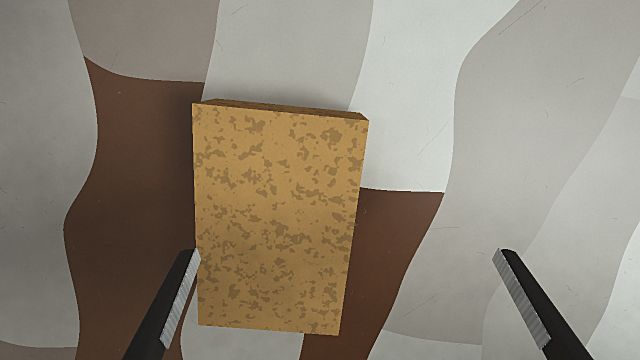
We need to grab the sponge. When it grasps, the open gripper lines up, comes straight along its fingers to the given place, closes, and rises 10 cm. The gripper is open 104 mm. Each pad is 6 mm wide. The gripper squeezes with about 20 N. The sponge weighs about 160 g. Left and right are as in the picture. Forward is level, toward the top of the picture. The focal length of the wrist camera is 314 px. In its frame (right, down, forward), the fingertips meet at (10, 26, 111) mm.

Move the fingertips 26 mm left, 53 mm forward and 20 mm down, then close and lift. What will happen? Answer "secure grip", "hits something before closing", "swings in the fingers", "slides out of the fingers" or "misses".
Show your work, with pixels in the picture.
Open fingertips: (129, 95) and (417, 96)
Their height above the table: 31 mm
Way in: clear.
Between the pads: nothing. They close 4 mm to the side of it.
Answer: misses

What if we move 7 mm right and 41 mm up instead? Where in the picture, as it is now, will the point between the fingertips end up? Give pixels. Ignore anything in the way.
(394, 348)

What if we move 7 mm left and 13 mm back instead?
(328, 284)

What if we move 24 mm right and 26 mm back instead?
(408, 313)

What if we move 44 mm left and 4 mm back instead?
(224, 264)

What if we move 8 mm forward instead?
(347, 233)

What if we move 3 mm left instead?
(337, 253)

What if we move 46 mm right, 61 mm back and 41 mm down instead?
(422, 311)
